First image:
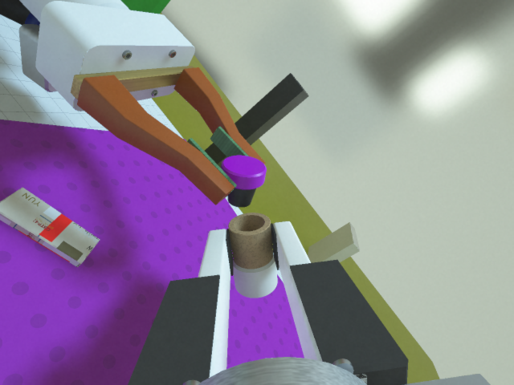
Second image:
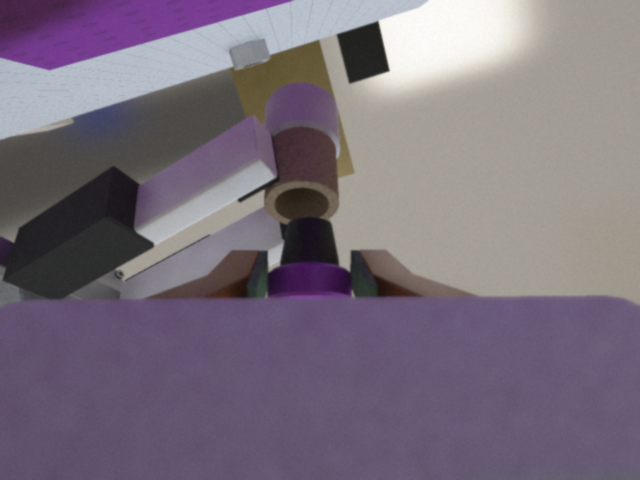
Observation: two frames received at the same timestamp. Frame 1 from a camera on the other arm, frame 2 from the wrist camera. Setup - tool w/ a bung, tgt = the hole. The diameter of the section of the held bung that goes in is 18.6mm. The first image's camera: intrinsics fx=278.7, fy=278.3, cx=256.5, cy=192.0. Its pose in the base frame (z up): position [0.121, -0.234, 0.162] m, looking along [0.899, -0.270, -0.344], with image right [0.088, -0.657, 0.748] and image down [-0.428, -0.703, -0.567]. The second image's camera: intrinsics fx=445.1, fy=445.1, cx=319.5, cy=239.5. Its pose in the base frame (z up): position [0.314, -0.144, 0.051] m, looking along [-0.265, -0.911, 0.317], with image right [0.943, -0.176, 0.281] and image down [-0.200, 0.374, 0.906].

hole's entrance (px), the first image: (249, 222)
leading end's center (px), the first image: (239, 200)
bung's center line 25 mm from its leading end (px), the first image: (244, 164)
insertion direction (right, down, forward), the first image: [0.09, 0.90, 0.42]
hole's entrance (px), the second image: (301, 205)
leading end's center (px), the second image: (309, 225)
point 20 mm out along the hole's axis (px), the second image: (301, 253)
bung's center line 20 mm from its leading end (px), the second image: (309, 285)
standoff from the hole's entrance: 1.33 cm
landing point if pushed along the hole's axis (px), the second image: (309, 193)
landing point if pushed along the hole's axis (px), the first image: (241, 219)
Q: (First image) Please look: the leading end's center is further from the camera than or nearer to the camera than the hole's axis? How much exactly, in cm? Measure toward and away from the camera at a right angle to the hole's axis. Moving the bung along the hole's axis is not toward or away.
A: further, 0.58 cm
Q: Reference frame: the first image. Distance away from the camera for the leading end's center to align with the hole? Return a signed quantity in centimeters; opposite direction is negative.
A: -0.58
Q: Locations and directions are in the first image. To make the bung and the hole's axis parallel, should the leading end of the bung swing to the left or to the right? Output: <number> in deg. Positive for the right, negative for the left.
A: 12.6
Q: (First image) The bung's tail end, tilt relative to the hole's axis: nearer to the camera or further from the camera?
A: nearer
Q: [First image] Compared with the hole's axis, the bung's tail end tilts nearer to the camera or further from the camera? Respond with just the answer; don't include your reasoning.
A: nearer
